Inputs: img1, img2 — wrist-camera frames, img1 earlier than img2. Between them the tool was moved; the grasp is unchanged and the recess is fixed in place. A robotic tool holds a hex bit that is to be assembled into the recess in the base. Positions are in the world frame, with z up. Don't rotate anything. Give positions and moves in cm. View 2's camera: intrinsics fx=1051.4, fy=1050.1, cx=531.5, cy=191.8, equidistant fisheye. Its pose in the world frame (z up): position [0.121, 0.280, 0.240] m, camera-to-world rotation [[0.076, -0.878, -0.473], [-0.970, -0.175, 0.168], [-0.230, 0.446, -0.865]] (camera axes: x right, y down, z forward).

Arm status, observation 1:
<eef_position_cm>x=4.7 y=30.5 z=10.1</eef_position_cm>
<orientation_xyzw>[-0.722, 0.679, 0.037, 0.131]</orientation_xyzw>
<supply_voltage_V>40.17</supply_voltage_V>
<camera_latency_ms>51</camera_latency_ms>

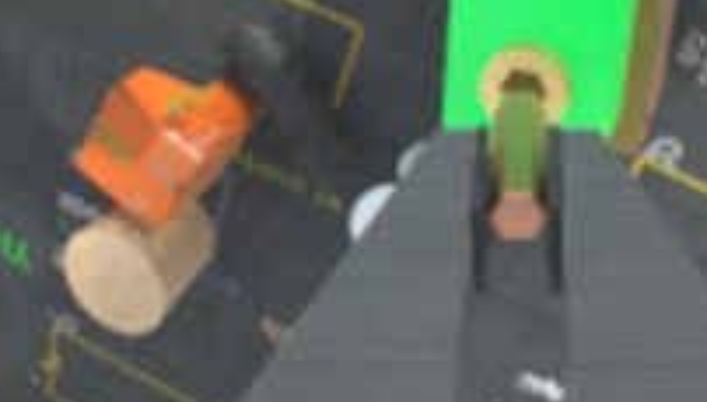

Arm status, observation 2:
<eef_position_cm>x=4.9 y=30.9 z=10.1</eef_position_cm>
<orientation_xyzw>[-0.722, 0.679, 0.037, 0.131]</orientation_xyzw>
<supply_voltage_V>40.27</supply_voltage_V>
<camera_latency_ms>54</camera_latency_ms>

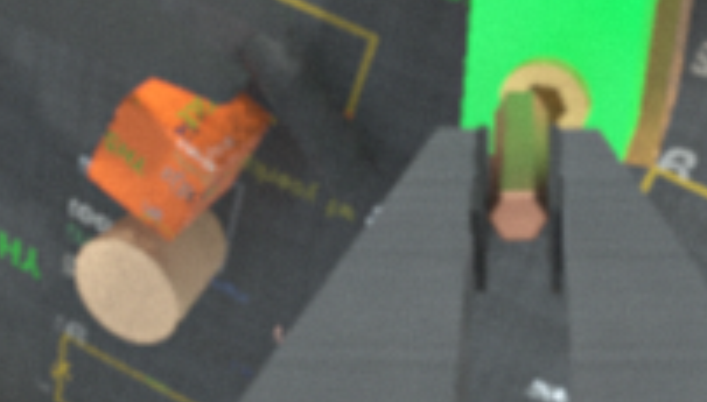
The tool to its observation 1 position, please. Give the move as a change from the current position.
x=-0.2 y=-0.4 z=0.0
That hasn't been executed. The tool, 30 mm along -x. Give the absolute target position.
x=1.9 y=30.9 z=10.1
